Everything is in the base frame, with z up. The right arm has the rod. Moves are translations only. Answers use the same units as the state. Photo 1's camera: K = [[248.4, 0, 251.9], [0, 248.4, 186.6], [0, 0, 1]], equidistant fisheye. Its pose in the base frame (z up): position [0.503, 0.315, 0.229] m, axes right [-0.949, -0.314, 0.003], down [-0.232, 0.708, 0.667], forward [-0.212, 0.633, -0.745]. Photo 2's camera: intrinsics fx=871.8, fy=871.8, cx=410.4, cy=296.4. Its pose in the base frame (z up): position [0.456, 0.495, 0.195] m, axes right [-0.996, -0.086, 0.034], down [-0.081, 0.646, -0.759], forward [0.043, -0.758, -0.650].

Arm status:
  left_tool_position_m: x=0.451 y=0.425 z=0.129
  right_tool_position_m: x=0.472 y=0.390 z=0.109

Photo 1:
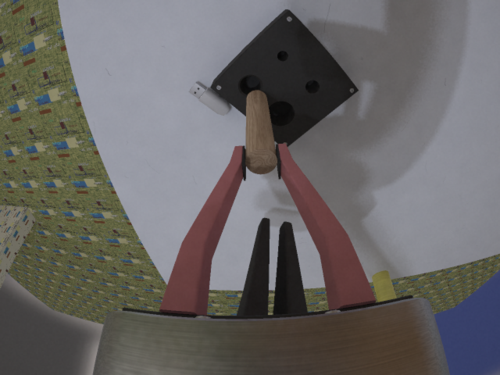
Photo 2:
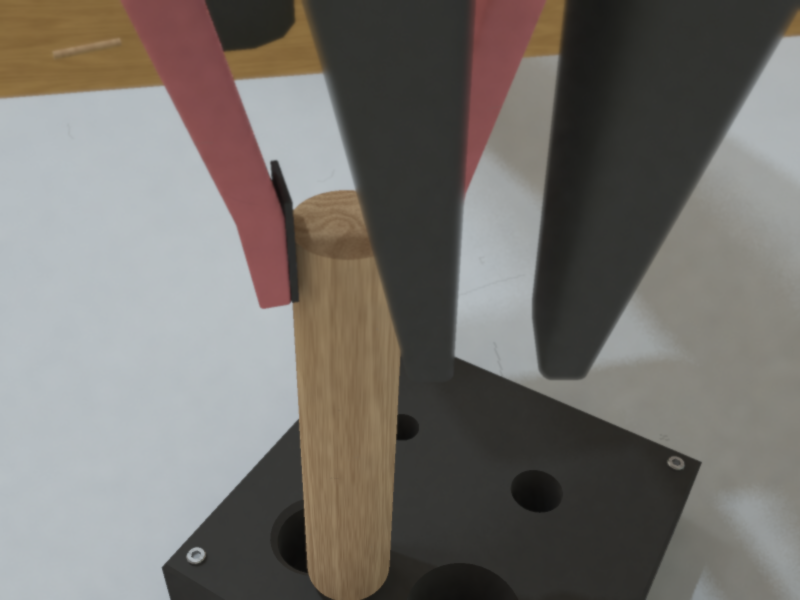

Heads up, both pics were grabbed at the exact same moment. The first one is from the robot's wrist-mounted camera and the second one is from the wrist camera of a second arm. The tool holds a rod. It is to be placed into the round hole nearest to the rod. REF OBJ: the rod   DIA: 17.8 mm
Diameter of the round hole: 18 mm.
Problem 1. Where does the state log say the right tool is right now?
x=0.472 y=0.390 z=0.109
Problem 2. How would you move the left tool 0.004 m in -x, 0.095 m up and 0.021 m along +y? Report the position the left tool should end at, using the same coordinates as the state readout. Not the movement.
x=0.447 y=0.446 z=0.224
